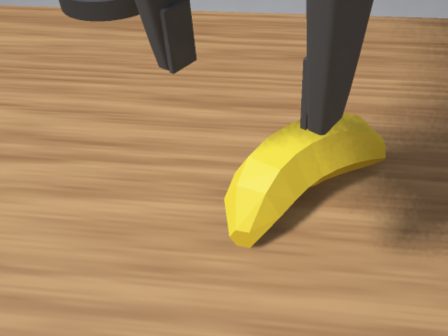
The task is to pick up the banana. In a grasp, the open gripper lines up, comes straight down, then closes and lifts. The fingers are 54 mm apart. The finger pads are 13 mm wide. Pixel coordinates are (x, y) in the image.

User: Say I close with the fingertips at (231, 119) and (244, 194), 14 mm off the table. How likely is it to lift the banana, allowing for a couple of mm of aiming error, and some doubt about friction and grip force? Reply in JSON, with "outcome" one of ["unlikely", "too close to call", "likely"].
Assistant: {"outcome": "unlikely"}
